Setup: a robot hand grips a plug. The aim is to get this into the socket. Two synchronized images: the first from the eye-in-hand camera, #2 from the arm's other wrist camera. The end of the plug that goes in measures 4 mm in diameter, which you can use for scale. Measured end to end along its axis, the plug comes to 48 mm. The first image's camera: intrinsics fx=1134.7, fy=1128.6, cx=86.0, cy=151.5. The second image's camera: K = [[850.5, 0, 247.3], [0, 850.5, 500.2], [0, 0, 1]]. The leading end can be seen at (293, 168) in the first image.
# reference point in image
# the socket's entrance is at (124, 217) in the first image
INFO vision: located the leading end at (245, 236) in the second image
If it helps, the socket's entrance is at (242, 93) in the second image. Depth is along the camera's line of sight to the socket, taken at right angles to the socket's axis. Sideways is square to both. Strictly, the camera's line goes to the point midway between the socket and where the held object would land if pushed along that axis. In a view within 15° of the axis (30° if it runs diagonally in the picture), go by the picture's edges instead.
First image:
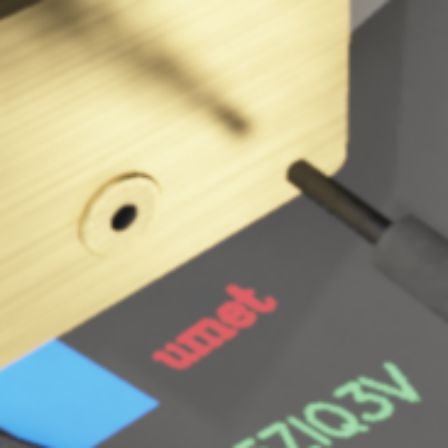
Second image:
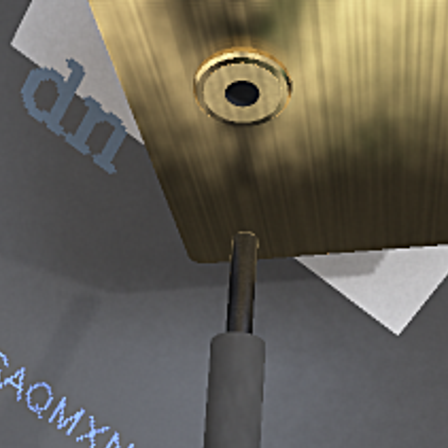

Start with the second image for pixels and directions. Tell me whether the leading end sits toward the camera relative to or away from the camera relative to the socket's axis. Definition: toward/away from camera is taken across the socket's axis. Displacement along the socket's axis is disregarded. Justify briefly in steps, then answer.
The second image: leading end at (245, 236), socket at (242, 93)
The first image: leading end at (293, 168), socket at (124, 217)
Let g be the gap along the axis, d the offset away from the second image's camera, and s the offset to the right in the second image
s ≈ 0.8 mm
In the second image it looks 19.9 mm out along the axis: 0.73 g + 0.68 d = 19.9
In the first image it looks -20.6 mm across the axis (down is positive): -0.81 d - 0.59 s = -20.6
Solving: g = 4.1 mm, d = 24.8 mm
Answer: away
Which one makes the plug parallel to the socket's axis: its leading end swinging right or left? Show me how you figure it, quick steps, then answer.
Leading end at (245, 236)
30 mm back along its center line: (233, 419)
If it were straight, that would be at (241, 414)
The difference has a component of 8.4 px left
At about 6.86 px/mm, that's 8.4 / 6.86 = 1.2 mm
Its tail end leans asin(1.2 / 30) = 2° that way, so its leading end points right
Answer: left
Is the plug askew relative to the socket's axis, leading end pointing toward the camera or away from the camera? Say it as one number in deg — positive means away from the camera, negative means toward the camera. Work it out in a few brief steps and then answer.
Leading end at (245, 236)
30 mm back along its center line: (233, 419)
If it were straight, that would be at (241, 414)
The difference has a component of 5.3 px away from the camera
At about 2.68 px/mm, that's 5.3 / 2.68 = 2.0 mm
Its tail end leans asin(2.0 / 30) = 4° that way, so its leading end points toward the camera
Answer: -4
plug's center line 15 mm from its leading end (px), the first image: (376, 229)
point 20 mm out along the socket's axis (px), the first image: (221, 309)
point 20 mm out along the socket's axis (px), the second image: (239, 227)
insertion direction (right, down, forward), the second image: [0.01, -0.95, 0.30]
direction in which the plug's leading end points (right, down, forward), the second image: [0.06, -0.97, 0.23]
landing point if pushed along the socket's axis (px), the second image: (245, 213)
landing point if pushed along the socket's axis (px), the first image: (273, 153)
